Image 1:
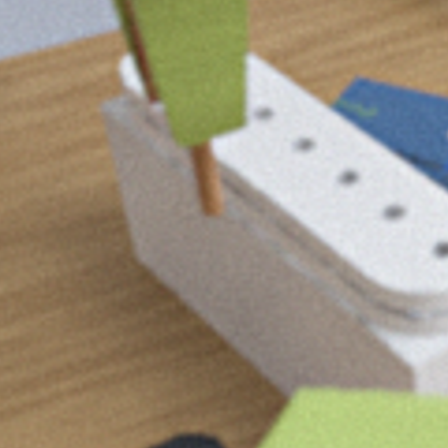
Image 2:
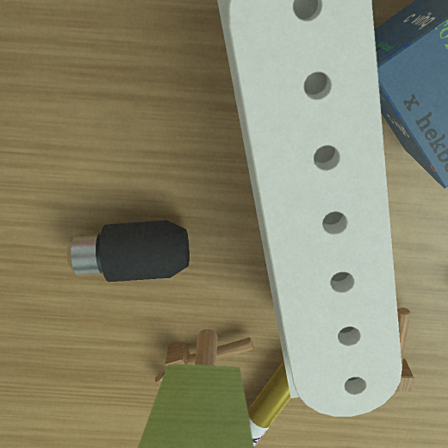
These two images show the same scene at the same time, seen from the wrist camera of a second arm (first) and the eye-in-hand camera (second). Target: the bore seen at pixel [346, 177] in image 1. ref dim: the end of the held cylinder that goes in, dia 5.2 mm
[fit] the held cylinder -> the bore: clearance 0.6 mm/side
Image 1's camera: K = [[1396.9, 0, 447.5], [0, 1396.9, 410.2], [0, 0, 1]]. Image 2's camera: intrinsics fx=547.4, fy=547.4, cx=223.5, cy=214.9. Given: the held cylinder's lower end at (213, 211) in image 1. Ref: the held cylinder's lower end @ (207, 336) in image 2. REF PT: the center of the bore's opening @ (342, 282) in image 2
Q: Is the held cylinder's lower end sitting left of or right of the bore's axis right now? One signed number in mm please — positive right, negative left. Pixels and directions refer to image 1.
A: -31

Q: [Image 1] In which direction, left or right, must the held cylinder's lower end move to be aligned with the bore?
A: Right

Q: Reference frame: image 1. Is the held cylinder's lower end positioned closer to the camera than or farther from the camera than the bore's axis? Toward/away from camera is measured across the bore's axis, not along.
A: Closer

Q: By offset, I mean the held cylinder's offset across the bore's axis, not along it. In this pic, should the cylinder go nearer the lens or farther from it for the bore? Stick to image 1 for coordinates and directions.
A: Farther

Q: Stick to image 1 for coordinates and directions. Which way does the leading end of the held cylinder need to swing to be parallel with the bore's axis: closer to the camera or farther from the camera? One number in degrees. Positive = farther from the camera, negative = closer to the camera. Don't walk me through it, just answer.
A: 0

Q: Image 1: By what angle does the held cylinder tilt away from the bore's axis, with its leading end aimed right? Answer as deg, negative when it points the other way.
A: 0

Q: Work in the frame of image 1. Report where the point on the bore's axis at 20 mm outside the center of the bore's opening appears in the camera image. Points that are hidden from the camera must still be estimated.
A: (339, 105)

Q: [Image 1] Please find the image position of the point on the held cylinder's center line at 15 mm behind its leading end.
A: (202, 154)

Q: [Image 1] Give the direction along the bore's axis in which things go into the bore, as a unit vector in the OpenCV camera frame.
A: [0.03, 0.70, 0.72]

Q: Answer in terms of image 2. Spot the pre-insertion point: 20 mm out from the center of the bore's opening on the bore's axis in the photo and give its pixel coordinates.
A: (357, 324)

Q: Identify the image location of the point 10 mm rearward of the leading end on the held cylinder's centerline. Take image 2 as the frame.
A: (205, 360)

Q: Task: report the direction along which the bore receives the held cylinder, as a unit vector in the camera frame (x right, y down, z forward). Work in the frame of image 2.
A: [0.02, -0.39, 0.92]

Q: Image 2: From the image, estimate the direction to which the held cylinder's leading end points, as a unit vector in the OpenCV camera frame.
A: [0.02, -0.39, 0.92]

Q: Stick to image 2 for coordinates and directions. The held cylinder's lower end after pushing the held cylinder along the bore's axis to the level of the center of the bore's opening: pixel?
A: (209, 312)

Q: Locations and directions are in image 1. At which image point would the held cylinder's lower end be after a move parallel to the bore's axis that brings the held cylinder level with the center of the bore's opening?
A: (221, 251)

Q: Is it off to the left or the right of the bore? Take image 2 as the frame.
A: left

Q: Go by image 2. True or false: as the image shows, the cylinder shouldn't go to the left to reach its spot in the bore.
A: True
